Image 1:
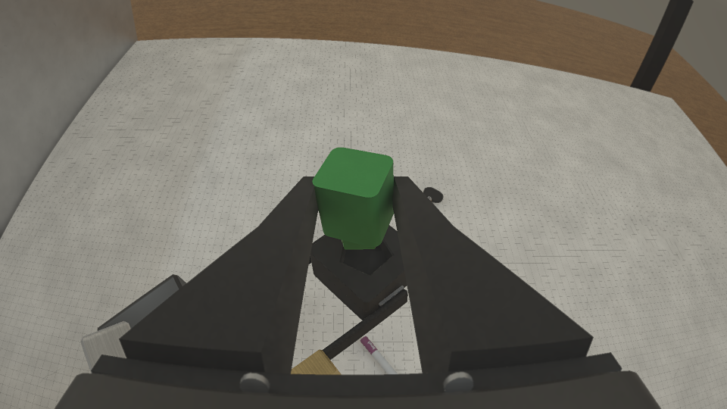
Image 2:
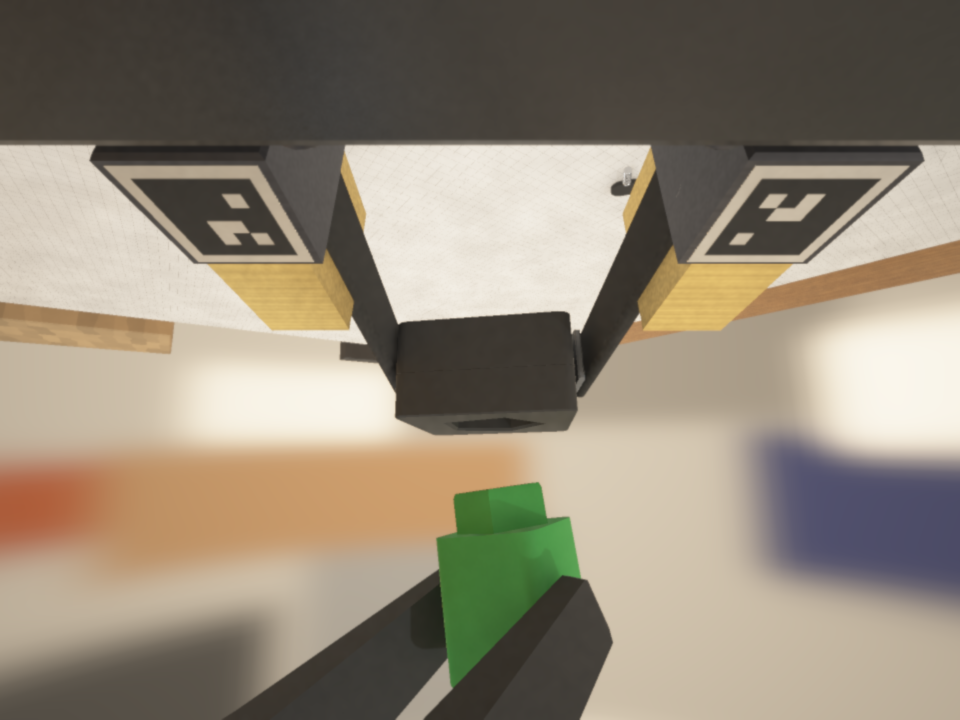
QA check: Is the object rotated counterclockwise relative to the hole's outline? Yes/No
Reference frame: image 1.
Yes

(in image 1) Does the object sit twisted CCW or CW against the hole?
It sits twisted 25° CCW.

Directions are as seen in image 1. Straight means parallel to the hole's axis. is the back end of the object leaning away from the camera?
yes

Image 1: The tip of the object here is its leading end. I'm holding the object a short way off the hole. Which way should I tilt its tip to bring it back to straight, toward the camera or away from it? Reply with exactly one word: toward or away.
away

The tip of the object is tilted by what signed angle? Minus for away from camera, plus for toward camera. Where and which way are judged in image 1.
+5°

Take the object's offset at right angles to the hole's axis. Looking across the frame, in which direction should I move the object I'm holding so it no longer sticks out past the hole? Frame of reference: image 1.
To the right.

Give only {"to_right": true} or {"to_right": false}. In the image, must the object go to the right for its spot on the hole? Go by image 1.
{"to_right": true}

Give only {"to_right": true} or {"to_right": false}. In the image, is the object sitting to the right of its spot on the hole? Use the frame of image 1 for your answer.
{"to_right": false}

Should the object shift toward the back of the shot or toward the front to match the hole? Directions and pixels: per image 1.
Toward the back

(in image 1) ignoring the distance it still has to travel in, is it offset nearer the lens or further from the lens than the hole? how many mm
nearer the lens, 0.6 mm

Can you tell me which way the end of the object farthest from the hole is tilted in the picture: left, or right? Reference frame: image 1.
Left

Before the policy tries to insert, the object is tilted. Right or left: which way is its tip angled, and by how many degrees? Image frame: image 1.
Right, 5 degrees

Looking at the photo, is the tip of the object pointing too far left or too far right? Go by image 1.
It's pointing too far right.
